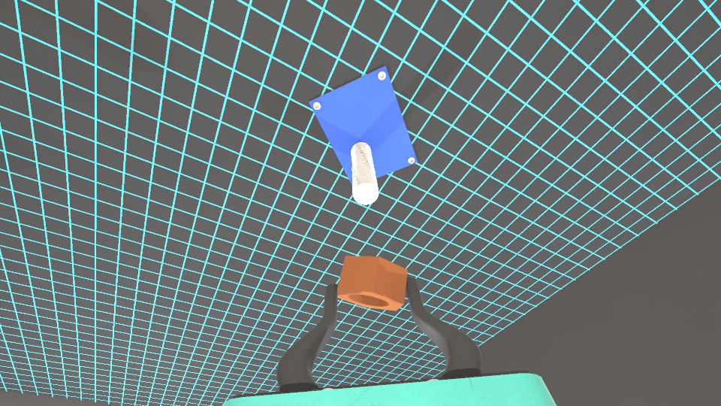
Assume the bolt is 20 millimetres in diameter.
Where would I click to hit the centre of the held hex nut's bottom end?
(374, 267)
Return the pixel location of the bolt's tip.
(365, 194)
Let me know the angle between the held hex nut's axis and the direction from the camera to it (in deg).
71.6°
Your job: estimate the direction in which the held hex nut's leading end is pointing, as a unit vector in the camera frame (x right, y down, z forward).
[0.19, -0.83, 0.52]
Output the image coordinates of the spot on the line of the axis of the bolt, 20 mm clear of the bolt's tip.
(367, 210)
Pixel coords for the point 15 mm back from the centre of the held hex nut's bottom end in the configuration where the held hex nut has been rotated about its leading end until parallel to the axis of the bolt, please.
(376, 291)
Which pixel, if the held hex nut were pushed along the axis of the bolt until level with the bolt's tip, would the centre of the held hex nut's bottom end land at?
(365, 194)
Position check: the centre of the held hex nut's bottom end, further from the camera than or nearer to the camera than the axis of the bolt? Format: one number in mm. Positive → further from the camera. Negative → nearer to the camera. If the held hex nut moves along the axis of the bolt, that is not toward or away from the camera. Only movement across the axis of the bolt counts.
0
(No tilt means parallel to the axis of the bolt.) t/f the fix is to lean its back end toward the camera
true
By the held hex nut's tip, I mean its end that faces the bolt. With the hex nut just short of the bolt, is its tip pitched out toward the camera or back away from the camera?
Out toward the camera
